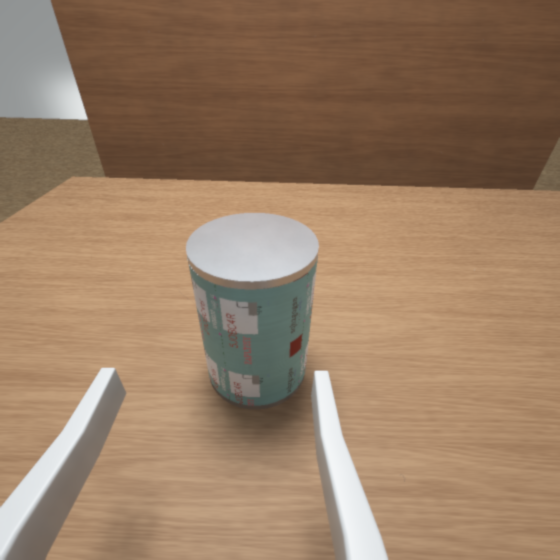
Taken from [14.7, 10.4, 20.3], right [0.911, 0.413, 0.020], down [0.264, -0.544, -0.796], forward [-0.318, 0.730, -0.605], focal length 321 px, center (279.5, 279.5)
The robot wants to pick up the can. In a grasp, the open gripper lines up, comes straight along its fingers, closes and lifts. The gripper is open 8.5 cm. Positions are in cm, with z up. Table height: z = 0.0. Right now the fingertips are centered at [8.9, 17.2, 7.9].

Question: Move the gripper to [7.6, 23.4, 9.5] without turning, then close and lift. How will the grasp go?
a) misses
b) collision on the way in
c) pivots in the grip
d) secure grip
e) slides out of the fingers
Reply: d

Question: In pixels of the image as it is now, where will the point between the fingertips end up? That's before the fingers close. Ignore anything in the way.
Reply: [255, 273]

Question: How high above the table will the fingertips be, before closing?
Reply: 9.5 cm

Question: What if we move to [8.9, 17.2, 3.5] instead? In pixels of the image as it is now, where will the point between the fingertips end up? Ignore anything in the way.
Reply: [225, 433]

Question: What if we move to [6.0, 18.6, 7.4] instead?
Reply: [185, 348]

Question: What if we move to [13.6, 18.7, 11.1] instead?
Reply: [339, 348]
